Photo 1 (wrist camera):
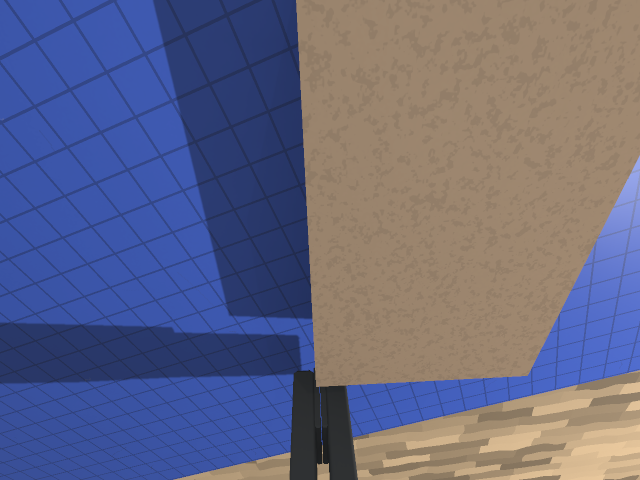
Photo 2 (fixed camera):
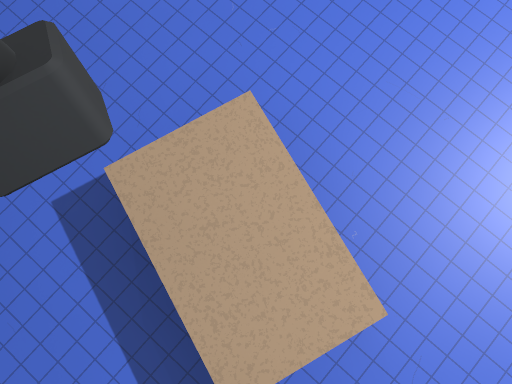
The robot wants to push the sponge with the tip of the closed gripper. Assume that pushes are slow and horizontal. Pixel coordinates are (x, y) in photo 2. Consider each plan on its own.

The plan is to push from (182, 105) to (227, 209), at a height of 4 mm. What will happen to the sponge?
It slides along with almost no turn.

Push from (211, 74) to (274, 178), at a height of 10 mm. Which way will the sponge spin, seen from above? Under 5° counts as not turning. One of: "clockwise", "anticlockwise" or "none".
clockwise

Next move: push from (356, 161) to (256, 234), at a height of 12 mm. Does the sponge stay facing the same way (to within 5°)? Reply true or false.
true
